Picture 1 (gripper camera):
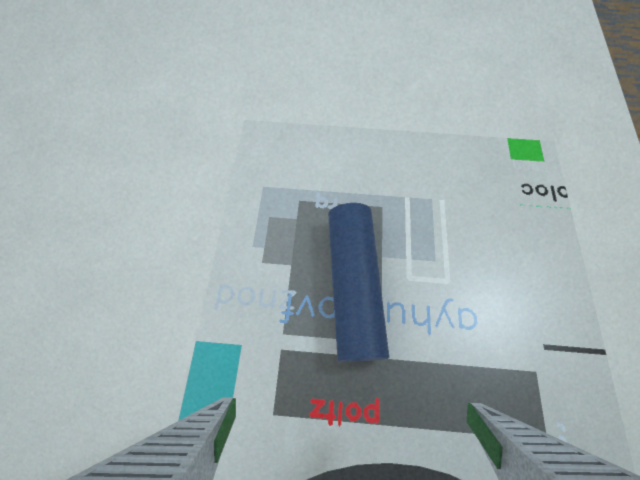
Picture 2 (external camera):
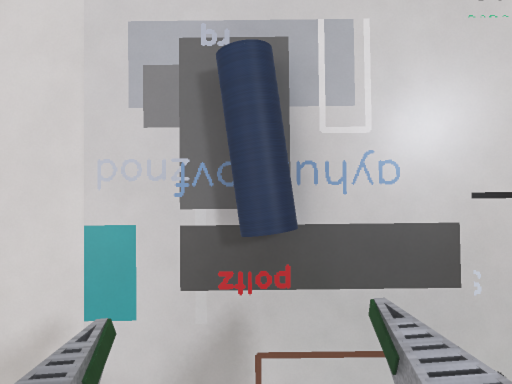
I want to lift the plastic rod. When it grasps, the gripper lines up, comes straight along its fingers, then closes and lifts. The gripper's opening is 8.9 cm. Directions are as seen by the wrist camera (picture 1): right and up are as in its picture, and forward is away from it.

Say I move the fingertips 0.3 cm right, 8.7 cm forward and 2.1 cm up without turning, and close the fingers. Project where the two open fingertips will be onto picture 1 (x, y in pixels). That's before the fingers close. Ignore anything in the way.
(275, 307) and (412, 310)

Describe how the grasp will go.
It's held firmly, and lifts cleanly.

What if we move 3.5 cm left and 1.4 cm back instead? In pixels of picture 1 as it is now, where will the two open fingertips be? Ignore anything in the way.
(125, 427) and (383, 432)

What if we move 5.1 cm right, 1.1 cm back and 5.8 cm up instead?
(372, 259) and (625, 264)

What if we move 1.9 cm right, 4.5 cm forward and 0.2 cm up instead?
(294, 359) and (465, 362)

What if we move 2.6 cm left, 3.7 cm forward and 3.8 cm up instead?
(201, 294) and (381, 297)

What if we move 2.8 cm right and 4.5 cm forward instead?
(310, 363) and (481, 367)

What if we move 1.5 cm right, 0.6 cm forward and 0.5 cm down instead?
(276, 413) and (496, 417)
